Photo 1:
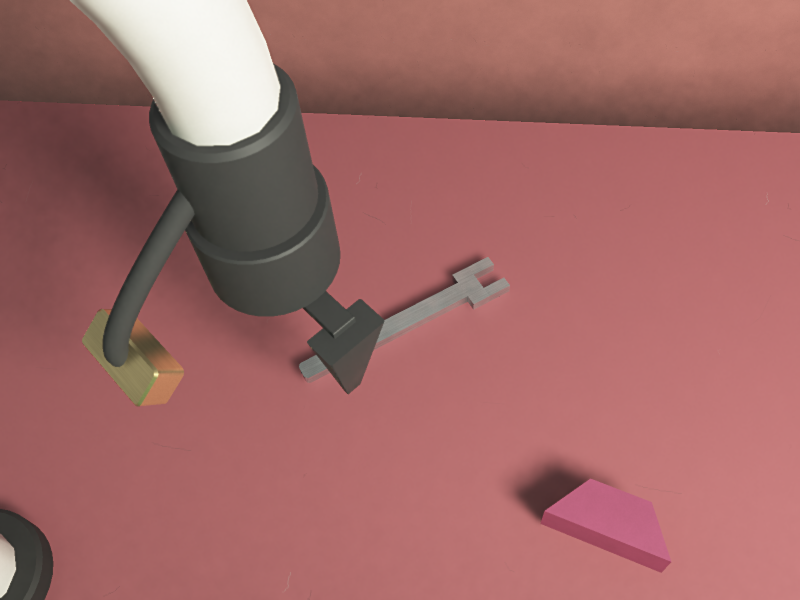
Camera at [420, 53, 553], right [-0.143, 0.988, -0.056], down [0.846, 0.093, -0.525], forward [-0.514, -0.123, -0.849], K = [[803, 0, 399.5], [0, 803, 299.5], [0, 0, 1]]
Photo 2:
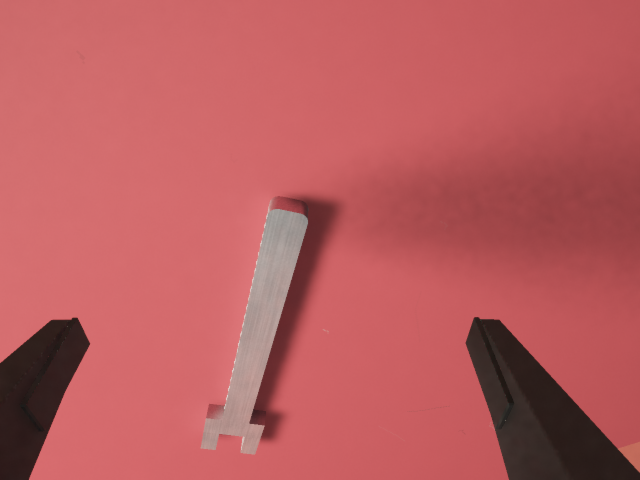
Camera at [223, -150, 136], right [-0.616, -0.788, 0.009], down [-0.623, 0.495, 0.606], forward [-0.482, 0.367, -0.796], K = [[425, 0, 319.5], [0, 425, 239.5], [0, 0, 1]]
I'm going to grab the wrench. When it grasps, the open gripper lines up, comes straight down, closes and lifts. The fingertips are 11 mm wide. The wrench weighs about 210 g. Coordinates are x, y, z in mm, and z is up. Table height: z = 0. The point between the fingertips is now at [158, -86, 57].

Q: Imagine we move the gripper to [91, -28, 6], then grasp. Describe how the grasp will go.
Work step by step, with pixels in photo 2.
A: Open fingertips: [181, 368] and [394, 368]
Their height above the table: 6 mm
Way in: clear.
The fingers overlap it by 3 mm from their tips.
Width at the pads: 15 mm
Once gripped, the pads press on it about 5° from head-on.
Weight: about 210 g
Center of mass: [249, 364], 1 mm horizontally from the middle of where it's gripped
The pads can hold that.
Answer: It's held firmly, and lifts cleanly.

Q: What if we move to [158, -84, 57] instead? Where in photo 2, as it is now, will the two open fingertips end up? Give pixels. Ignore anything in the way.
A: [80, 332] and [463, 331]

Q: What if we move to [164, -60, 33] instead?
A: [54, 298] and [370, 298]

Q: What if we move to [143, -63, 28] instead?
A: [118, 314] and [408, 314]

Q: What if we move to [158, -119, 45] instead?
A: [176, 243] and [569, 244]

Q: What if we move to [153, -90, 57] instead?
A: [111, 332] and [492, 332]

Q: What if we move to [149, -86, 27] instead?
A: [145, 274] and [455, 274]

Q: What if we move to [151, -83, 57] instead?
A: [100, 347] and [471, 346]
